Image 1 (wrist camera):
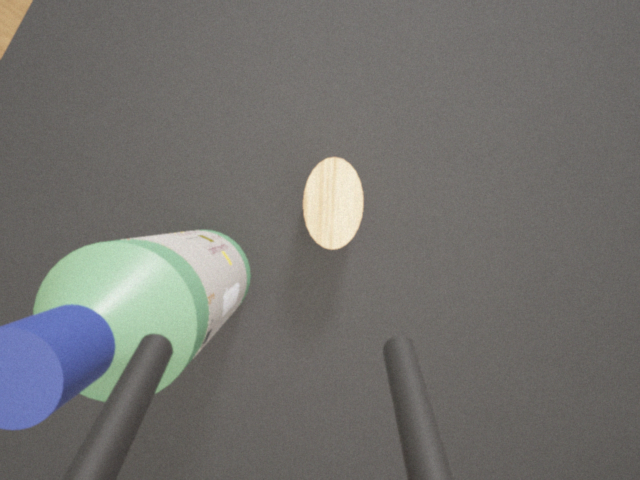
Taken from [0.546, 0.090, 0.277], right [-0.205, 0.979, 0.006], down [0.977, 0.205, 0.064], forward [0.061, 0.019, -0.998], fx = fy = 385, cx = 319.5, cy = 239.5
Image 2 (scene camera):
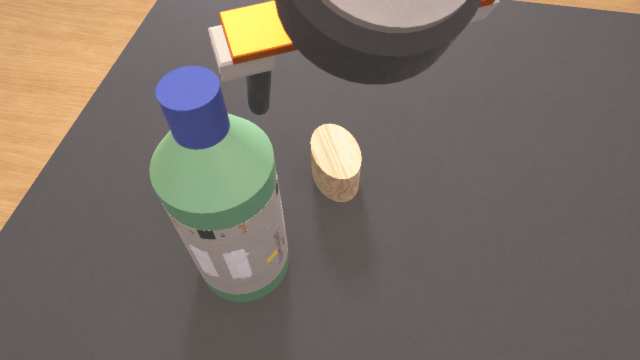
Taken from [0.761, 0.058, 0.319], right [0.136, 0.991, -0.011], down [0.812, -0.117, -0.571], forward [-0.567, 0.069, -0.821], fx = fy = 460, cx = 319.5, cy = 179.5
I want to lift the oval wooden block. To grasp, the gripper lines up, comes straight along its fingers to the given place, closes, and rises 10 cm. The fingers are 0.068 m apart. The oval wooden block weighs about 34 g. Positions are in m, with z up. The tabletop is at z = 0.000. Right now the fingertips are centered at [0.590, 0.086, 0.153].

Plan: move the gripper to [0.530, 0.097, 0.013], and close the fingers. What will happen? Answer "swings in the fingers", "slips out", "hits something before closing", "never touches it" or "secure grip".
secure grip

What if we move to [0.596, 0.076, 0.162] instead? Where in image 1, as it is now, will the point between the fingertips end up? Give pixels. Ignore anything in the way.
[238, 365]

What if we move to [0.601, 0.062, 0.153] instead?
[200, 362]

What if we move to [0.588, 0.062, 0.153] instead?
[207, 322]
